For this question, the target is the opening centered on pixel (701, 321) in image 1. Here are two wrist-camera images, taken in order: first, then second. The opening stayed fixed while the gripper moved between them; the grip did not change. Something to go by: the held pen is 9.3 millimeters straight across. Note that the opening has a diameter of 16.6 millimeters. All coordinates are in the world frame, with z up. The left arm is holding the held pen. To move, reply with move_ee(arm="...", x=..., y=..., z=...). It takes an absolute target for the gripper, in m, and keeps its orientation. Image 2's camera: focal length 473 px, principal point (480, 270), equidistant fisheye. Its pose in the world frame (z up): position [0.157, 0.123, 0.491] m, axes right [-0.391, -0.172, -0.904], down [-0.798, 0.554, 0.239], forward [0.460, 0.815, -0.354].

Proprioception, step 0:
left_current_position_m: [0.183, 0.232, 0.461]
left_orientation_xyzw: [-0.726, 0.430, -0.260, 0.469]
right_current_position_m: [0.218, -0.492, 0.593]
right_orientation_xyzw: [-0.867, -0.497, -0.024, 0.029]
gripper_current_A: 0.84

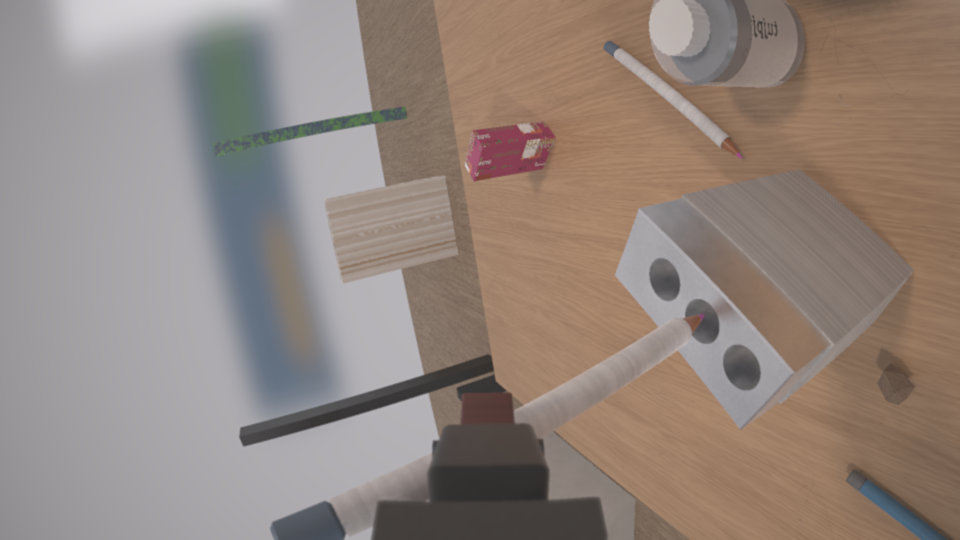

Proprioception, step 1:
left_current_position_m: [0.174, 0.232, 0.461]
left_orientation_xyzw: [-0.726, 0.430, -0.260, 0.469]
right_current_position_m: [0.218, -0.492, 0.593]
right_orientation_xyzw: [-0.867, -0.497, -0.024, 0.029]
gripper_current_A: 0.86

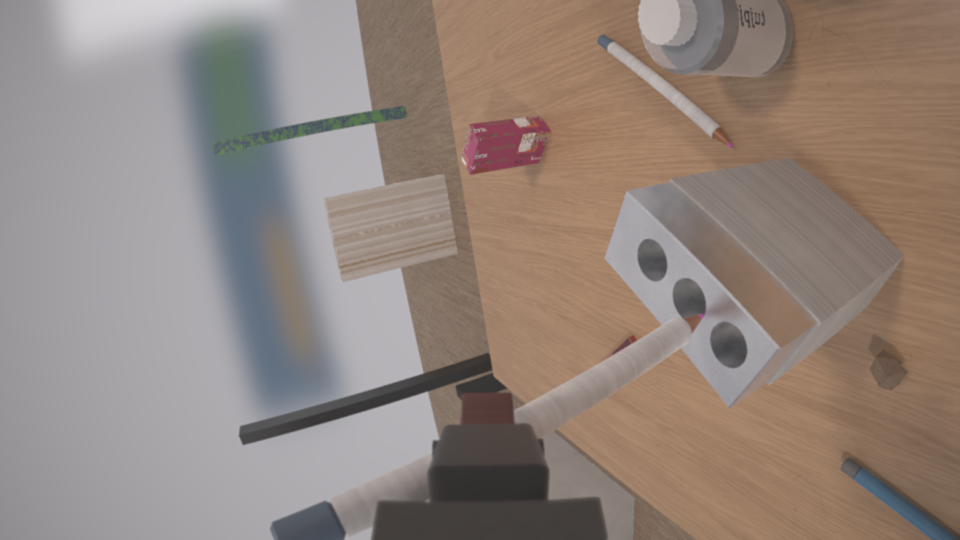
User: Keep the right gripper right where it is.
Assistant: move_ee(arm="right", x=0.218, y=-0.492, z=0.593)
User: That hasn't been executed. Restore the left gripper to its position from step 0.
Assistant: move_ee(arm="left", x=0.183, y=0.232, z=0.461)
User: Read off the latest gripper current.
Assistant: 0.86 A
